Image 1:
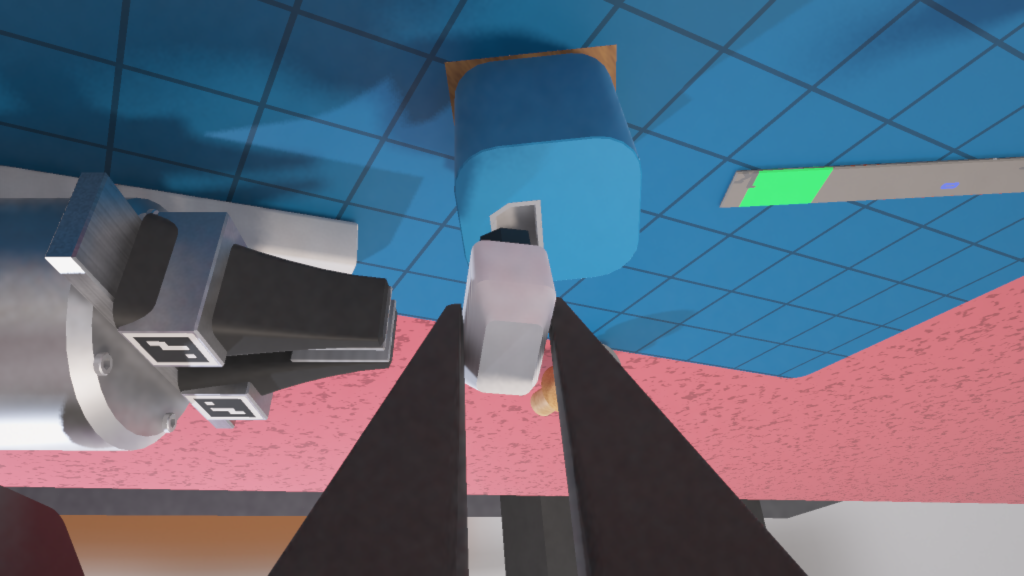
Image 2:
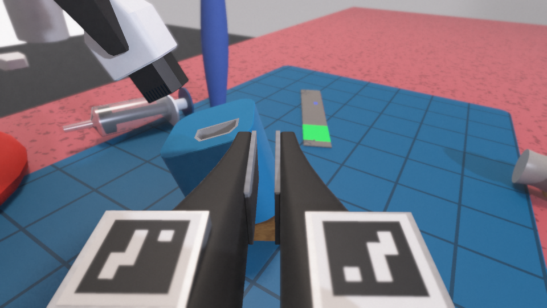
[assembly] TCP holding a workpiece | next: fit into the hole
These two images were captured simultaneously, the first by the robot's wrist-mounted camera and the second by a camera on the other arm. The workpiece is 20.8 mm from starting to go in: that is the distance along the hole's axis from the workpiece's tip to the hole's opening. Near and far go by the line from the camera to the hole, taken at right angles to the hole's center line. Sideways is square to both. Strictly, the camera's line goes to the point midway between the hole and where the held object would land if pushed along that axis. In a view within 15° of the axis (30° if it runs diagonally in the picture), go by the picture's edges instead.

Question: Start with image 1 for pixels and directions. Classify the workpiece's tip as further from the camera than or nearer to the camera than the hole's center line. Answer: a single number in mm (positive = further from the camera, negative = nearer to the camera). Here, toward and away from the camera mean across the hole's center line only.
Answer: -10
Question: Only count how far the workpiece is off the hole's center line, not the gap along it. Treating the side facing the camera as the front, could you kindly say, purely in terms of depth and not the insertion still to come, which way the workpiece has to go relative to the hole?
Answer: Toward the back
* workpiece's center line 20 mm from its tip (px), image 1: (504, 319)
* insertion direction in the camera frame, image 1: [-0.06, -0.67, 0.74]
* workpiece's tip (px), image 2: (166, 93)
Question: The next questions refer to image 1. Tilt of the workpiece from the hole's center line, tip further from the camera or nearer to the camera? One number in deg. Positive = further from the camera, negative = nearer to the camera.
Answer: 9
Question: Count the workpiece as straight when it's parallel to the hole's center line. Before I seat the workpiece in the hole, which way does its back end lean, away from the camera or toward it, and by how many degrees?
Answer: Toward the camera, by 9 degrees.
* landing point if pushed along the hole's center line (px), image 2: (191, 142)
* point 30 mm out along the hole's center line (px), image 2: (183, 56)
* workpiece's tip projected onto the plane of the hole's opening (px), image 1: (495, 202)
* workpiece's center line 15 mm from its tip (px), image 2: (139, 54)
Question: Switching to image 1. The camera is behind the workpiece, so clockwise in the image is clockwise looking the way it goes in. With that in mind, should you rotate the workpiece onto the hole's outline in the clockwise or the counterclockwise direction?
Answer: Rotate it in the counterclockwise direction.
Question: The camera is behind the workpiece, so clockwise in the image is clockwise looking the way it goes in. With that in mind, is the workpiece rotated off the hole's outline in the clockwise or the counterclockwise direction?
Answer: It's rotated off in the clockwise direction.
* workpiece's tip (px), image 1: (499, 262)
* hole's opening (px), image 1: (517, 235)
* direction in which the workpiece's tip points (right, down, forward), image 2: [0.44, 0.77, 0.46]
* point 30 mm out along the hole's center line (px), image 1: (526, 327)
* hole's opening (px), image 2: (216, 130)
